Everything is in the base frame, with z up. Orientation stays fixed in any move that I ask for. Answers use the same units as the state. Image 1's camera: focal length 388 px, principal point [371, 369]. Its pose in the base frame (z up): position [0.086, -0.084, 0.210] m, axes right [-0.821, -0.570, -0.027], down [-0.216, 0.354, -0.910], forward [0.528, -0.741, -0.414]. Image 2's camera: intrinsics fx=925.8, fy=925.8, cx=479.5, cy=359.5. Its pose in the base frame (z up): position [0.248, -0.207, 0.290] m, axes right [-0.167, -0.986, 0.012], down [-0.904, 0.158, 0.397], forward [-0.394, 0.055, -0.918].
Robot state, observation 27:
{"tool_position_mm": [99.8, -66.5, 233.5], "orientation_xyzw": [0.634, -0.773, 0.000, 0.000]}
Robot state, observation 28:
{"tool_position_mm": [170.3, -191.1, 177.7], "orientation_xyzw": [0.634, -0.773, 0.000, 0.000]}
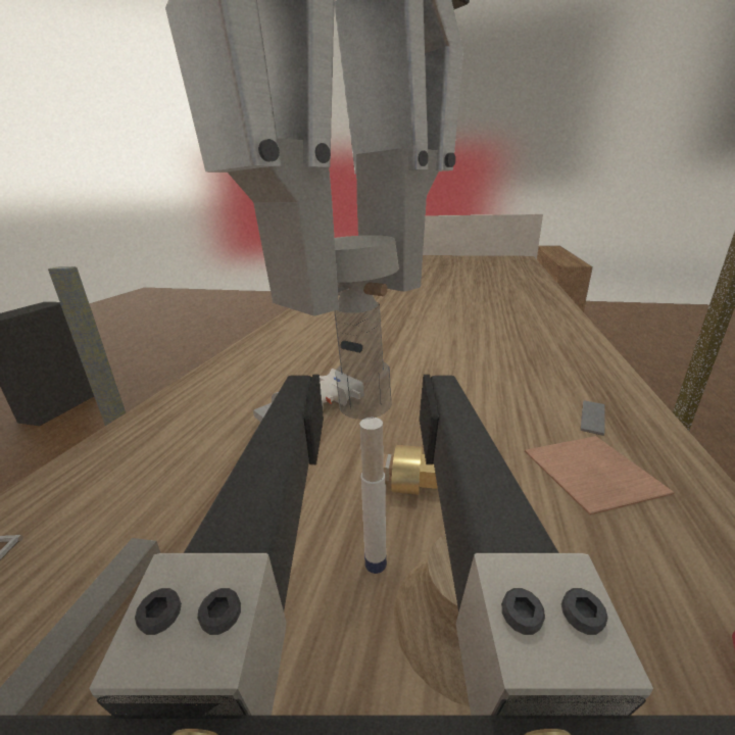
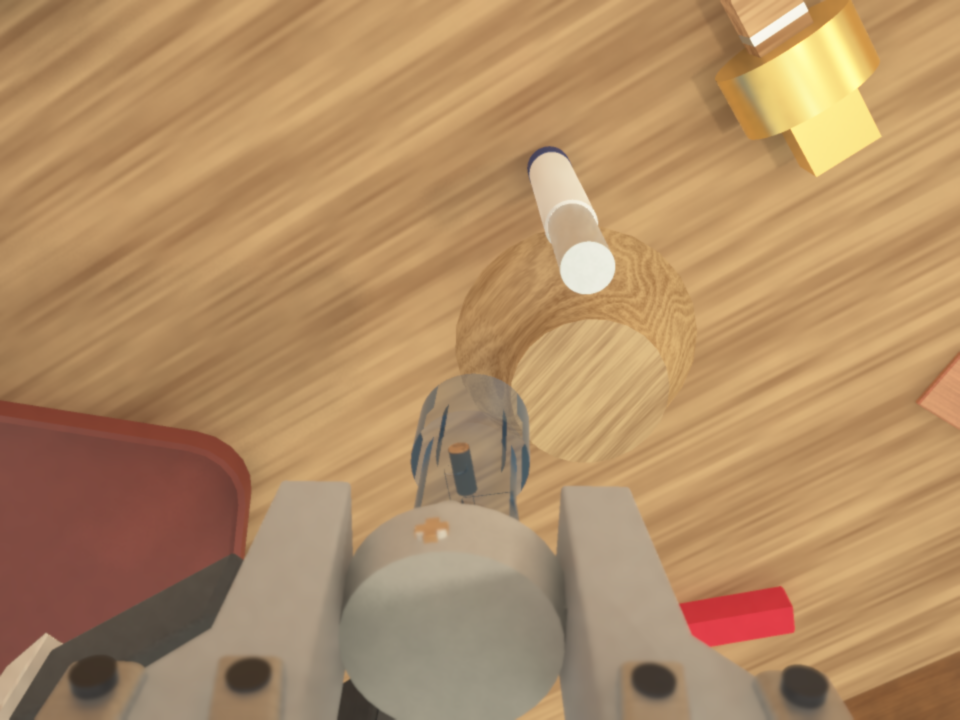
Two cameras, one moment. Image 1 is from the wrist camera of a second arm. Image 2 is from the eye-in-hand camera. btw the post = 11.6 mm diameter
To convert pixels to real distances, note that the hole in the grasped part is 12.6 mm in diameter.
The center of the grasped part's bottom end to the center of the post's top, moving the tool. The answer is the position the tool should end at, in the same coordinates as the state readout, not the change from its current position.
[187.6, -218.6, 148.5]
